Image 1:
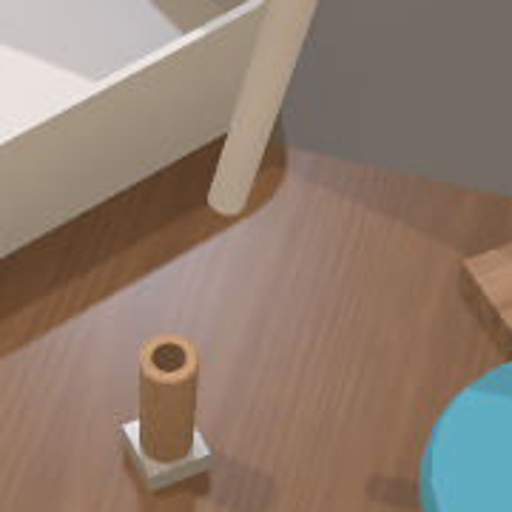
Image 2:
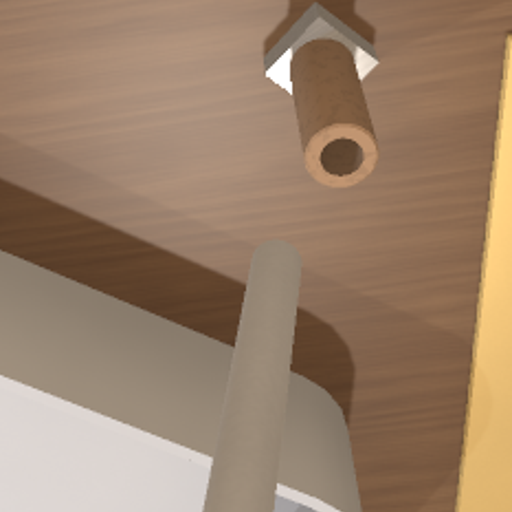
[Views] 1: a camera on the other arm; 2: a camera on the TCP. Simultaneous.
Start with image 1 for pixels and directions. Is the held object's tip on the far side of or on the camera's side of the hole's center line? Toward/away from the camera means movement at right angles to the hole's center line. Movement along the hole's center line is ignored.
Far side

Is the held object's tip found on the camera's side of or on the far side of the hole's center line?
Far side

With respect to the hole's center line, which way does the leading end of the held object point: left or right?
Left

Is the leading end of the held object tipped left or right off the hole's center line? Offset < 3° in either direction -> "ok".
Left

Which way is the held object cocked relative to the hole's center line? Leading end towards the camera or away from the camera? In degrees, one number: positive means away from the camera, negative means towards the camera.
-4.6

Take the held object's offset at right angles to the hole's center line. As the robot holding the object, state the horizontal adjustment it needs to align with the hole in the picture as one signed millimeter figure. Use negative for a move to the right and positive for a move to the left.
+8.5 mm

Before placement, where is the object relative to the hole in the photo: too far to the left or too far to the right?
It's too far to the right.
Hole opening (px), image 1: [168, 357]
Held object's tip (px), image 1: [226, 200]
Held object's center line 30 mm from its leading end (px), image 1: [276, 53]
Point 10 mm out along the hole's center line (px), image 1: [169, 325]
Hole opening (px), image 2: [341, 157]
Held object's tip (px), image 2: [276, 262]
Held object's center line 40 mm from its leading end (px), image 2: [247, 454]
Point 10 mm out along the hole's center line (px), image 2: [350, 193]
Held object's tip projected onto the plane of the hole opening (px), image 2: [261, 134]
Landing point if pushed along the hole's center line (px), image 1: [216, 317]

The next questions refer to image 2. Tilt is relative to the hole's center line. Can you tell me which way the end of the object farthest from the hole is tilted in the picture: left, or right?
Left

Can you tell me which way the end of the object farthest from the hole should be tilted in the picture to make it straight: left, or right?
Right
